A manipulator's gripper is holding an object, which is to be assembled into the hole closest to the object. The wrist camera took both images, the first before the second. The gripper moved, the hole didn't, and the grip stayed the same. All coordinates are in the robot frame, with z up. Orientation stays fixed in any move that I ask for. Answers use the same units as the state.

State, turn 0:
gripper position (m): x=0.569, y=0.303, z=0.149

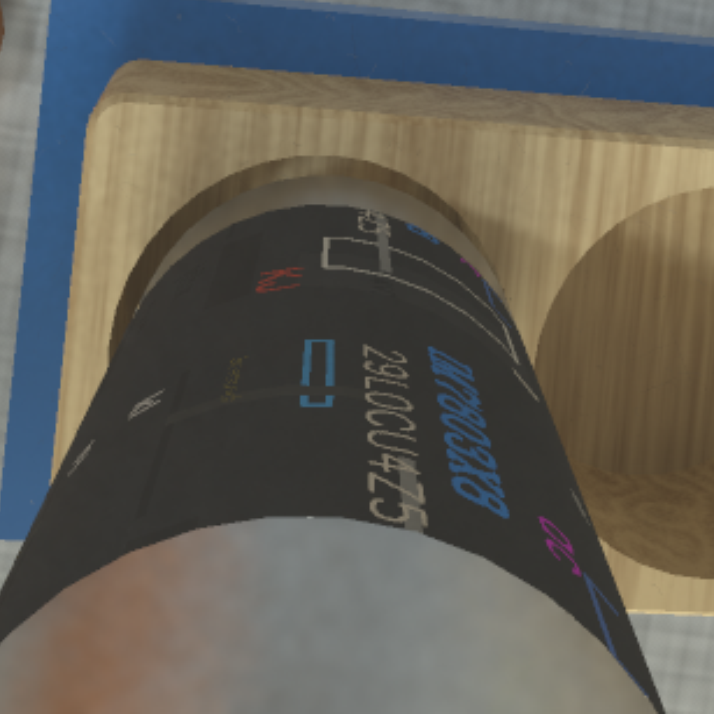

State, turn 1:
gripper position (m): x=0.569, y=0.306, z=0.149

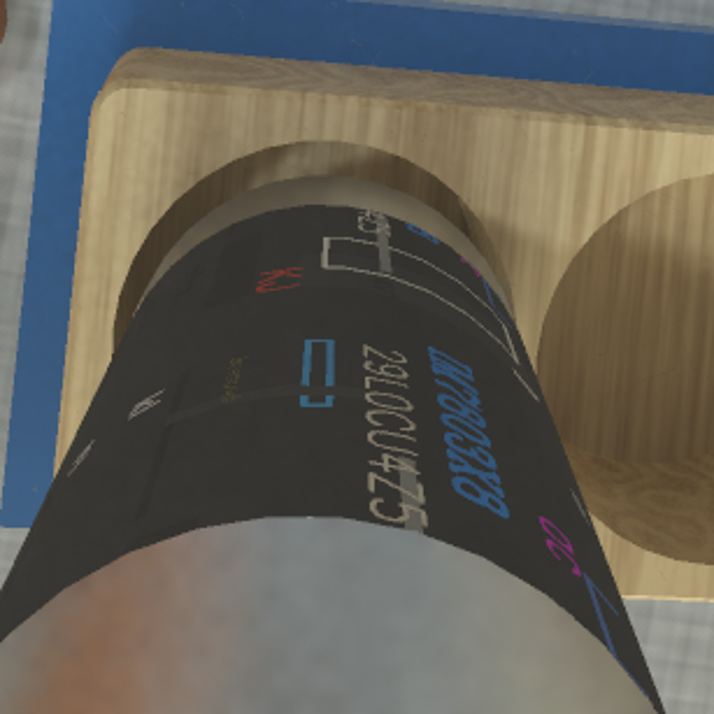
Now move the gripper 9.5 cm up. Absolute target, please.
x=0.569, y=0.306, z=0.244
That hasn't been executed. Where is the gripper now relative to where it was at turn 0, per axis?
x=0.000, y=0.003, z=0.000
